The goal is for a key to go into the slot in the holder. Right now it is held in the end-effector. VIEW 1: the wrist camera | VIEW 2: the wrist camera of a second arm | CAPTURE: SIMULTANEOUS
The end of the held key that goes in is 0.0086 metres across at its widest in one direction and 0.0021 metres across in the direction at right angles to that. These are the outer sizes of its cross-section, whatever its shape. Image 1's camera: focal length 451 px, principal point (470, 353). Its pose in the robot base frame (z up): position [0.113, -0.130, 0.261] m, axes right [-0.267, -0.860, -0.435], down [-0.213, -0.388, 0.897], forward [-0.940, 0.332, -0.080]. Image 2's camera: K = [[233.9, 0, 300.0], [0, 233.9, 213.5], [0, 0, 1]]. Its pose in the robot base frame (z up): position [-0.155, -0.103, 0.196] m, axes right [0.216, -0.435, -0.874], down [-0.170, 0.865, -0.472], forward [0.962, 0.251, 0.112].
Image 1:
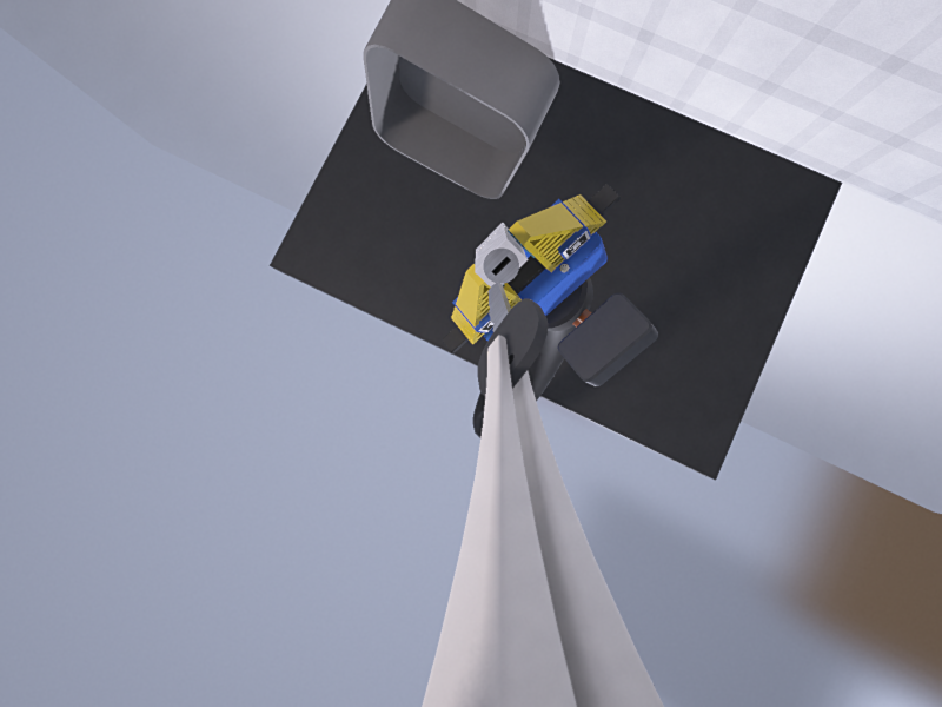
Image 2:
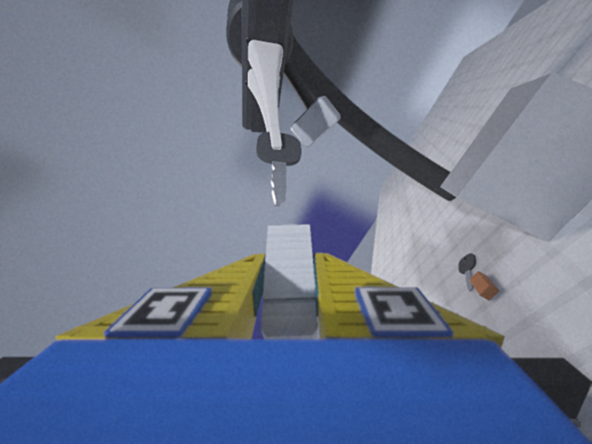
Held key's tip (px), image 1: (492, 289)
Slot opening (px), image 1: (501, 266)
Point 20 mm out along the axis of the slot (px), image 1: (503, 279)
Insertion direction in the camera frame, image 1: [0.02, -0.42, 0.91]
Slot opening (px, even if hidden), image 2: (289, 233)
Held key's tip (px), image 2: (277, 205)
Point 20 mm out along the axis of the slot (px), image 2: (288, 203)
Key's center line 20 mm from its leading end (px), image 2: (278, 177)
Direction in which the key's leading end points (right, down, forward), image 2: [0.03, 0.81, -0.59]
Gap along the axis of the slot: 18 mm
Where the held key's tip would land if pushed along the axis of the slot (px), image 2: (276, 233)
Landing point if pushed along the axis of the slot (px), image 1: (491, 276)
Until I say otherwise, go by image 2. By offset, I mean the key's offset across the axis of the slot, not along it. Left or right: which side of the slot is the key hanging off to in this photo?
left
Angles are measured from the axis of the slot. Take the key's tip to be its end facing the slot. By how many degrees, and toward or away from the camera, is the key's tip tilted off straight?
6 degrees, away from the camera.
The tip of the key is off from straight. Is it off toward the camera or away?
away
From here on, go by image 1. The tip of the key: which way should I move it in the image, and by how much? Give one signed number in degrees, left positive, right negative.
-5°
